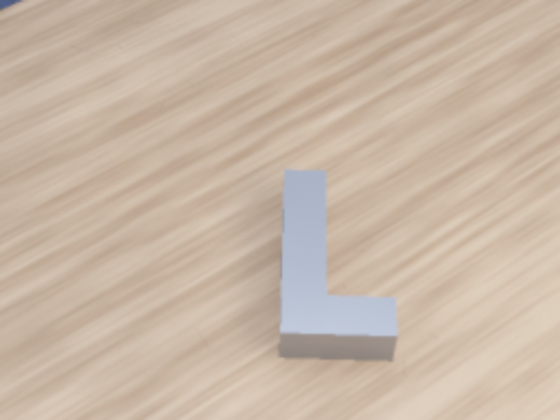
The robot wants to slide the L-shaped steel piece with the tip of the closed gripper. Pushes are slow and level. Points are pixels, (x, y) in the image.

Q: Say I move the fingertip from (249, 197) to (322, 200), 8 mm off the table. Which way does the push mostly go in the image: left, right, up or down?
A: right

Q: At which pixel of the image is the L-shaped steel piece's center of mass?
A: (317, 277)

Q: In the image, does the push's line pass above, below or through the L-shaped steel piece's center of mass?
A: Above it

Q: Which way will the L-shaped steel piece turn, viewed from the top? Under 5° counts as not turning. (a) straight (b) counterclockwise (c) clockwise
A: c
